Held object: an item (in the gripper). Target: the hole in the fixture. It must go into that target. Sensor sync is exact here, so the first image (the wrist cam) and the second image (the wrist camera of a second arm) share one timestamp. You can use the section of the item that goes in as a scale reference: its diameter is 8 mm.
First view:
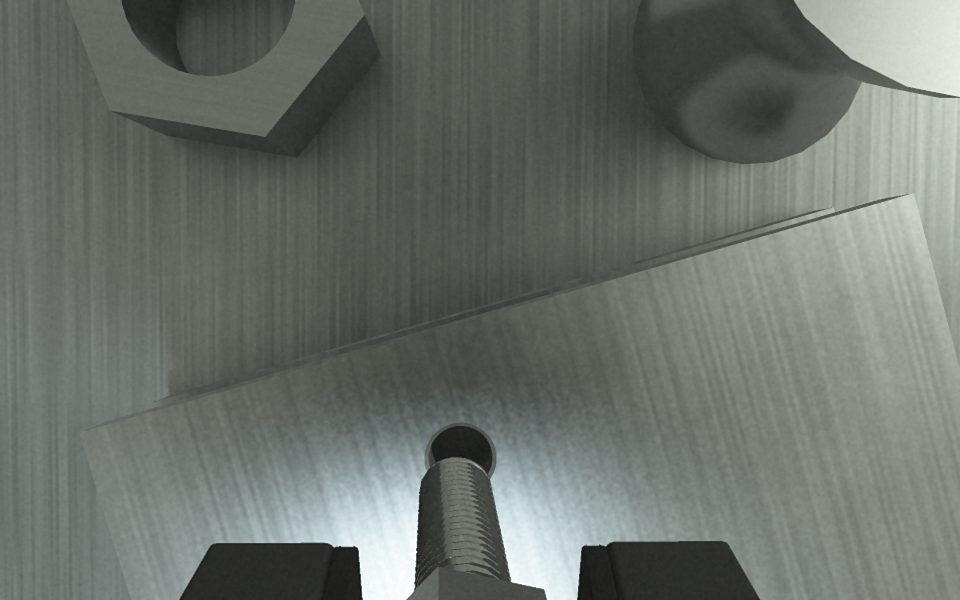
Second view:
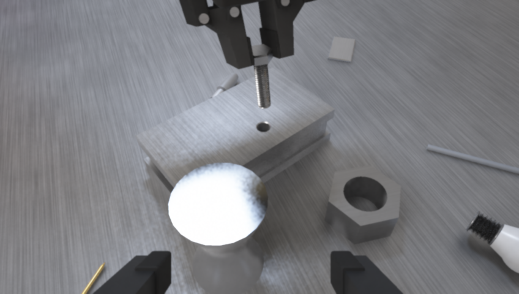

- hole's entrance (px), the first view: (460, 458)
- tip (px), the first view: (455, 491)
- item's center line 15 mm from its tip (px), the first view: (460, 553)
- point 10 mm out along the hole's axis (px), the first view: (459, 479)
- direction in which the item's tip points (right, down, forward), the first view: [-0.06, -0.12, 0.99]
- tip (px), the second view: (264, 105)
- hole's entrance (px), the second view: (263, 126)
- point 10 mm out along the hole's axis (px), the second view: (263, 115)
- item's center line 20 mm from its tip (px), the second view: (261, 76)
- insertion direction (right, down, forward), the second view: [0.01, 0.68, 0.73]
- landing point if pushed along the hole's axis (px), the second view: (264, 127)
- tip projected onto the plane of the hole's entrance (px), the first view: (458, 449)
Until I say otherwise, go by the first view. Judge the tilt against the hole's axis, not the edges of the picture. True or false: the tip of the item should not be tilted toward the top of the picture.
True
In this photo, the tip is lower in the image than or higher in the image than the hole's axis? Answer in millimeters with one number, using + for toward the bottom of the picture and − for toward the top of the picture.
-1.2
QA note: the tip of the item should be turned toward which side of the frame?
Right
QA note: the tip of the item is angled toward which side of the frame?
Left
